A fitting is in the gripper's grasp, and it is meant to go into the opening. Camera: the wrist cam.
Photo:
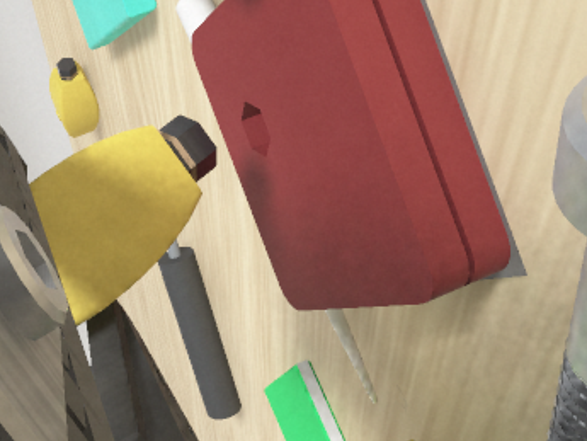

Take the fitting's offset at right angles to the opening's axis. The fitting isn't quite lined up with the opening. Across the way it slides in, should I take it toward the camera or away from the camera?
away
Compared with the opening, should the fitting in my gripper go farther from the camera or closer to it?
It should go farther from the camera.
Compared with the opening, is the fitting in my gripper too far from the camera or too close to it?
It's too close to the camera.
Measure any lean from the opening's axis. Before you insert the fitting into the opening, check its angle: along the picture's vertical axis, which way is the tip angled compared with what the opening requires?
Up
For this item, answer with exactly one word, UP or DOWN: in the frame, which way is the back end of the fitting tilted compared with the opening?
DOWN
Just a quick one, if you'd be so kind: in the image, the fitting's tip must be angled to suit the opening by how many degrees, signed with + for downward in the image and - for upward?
+16.6°
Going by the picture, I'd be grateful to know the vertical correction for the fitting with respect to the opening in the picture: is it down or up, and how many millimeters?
Down, 1.3 mm
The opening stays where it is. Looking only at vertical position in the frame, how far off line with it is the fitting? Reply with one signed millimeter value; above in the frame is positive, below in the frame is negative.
+1.3 mm
